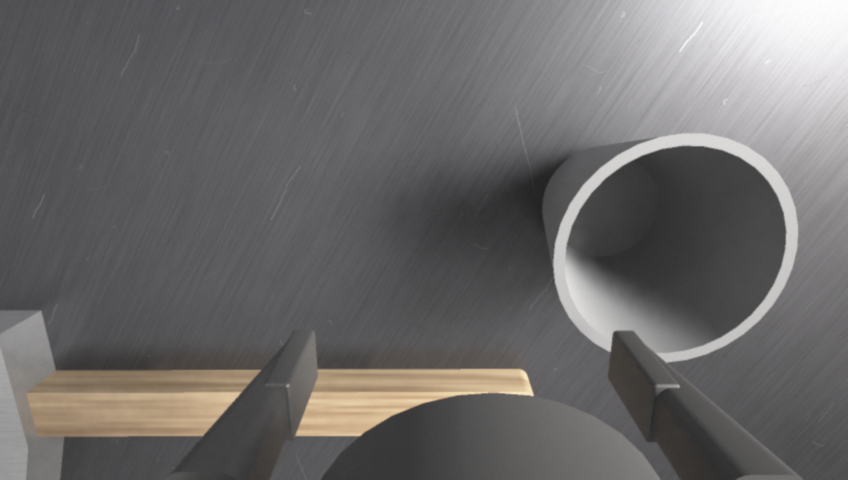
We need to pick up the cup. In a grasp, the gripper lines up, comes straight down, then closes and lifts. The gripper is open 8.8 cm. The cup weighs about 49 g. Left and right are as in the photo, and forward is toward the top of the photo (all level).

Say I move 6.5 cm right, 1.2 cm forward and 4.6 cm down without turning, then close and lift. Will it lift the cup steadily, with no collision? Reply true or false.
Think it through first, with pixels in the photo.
Open fingertips: (510, 265) and (743, 265)
Their height above the table: 3.7 cm
Way in: clear.
The fingers overlap it by 3.3 cm from their tips.
Width at the pads: 7.0 cm
Once gripped, the pads press on it about 15° from head-on.
Weight: about 49 g
Center of mass: (629, 224), 1.5 cm horizontally from the middle of where it's gripped
The pads can hold that.
Answer: true
